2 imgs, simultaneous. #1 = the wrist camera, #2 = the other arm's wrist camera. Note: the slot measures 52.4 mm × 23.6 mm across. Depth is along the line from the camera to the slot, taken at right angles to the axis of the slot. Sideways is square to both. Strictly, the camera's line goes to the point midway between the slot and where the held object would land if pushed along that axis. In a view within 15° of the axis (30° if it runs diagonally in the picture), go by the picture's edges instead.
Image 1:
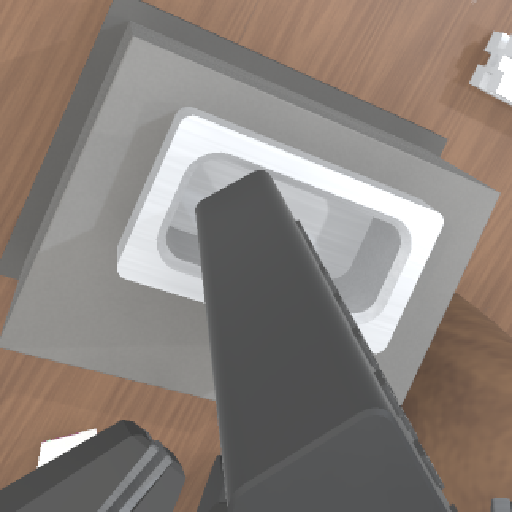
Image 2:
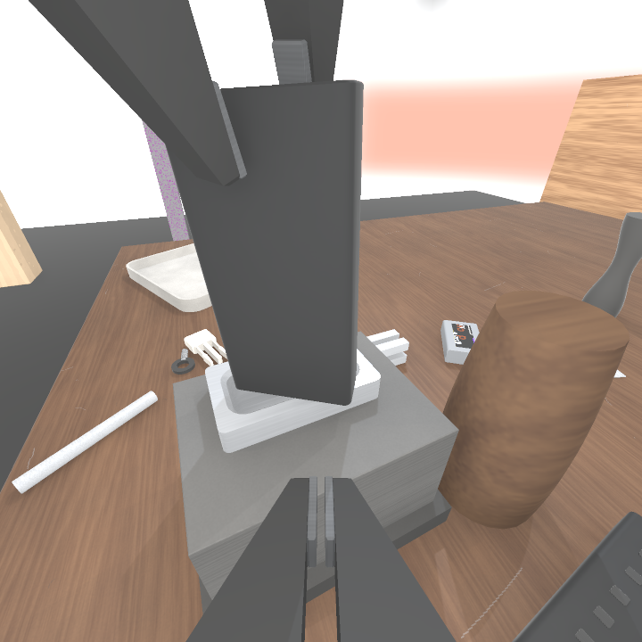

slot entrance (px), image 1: (291, 243)
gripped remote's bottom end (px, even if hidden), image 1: (278, 272)
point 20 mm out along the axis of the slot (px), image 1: (313, 277)
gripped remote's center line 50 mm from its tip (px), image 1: (321, 389)
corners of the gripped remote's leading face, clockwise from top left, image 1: (193, 206), (263, 167), (355, 332), (292, 370)
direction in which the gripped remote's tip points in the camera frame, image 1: [-0.27, -0.19, 0.94]
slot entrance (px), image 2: (291, 372)
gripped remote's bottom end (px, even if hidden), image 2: (296, 381)
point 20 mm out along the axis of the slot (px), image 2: (289, 333)
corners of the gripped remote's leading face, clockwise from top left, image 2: (252, 360), (355, 373), (349, 406), (235, 388)
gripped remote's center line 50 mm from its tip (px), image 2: (281, 266)
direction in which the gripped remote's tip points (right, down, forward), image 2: [0.05, 0.82, 0.57]
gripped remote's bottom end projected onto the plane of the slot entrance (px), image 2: (296, 383)
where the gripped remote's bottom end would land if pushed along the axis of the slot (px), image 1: (277, 270)
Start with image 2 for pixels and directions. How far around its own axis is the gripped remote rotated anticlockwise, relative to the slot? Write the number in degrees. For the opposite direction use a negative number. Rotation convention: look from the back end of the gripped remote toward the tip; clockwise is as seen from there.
-38
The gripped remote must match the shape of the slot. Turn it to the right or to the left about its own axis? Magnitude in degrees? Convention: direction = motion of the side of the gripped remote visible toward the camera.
right, 38°
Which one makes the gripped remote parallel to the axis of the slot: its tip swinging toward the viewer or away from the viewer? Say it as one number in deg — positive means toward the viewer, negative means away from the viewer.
2
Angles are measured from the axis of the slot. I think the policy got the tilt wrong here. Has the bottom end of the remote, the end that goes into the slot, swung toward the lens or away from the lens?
away
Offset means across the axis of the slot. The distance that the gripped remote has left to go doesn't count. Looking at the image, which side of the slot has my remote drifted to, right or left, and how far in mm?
Right, 2 mm
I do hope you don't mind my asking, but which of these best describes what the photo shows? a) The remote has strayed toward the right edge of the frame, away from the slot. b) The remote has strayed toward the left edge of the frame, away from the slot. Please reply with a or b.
a
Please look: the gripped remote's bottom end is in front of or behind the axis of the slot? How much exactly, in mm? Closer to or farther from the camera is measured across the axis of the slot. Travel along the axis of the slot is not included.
in front, 7 mm
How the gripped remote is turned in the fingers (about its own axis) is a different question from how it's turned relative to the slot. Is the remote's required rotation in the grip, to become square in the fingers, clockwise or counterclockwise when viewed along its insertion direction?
Clockwise
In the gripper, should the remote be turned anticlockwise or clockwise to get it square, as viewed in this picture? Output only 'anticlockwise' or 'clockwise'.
clockwise
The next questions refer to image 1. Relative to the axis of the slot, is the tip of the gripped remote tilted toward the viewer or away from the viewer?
away
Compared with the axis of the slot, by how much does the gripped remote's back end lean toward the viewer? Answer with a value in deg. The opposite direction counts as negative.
2
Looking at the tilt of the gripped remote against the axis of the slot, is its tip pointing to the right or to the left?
right
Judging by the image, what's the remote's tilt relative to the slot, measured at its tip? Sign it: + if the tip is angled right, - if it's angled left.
3°
